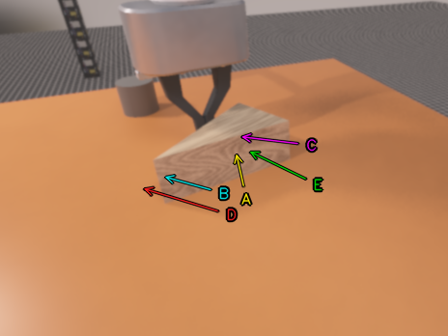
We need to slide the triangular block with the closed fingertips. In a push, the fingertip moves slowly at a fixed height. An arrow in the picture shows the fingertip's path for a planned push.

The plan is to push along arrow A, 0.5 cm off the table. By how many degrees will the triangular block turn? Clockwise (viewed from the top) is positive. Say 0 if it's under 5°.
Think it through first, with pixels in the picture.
The push goes from (243, 186) to (236, 155).
In the picture, it goes mostly up.
The center of mass is at (234, 145). Projected to the push's height, it's at (236, 159).
The push's line passes through the center of mass.
Pushing up, through the center of mass, slides it with almost no turn.
Answer: 0
